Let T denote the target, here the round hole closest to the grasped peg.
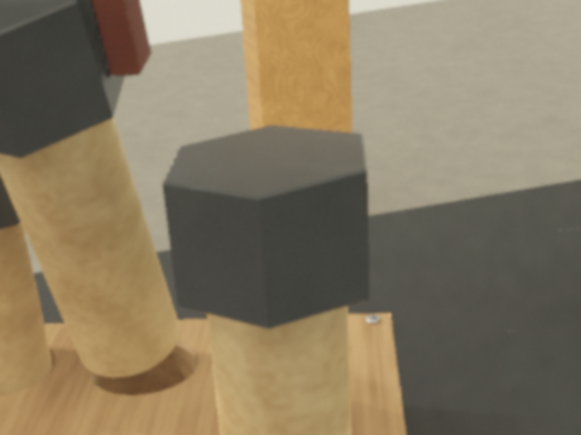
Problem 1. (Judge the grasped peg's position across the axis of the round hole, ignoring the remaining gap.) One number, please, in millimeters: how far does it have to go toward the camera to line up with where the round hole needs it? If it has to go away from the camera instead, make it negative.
-3.4 mm
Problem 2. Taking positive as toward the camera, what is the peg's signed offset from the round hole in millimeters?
+3.4 mm
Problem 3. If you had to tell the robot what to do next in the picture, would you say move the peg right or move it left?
I'd say move it right.
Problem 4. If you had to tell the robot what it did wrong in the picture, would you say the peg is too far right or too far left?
I'd say it's too far left.
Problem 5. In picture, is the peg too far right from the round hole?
No
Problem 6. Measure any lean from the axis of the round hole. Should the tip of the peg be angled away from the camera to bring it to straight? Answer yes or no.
no
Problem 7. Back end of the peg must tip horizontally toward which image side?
Right
